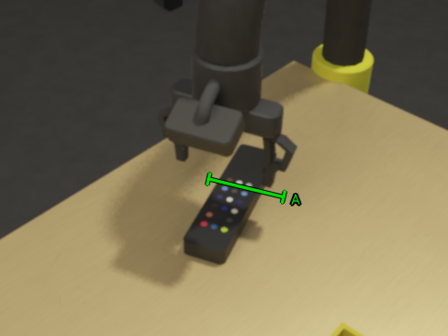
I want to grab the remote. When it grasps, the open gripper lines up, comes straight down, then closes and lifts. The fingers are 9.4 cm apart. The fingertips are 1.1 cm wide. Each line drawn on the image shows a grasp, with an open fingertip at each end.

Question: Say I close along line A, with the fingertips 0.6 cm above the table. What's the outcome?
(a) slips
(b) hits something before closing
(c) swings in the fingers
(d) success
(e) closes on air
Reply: d
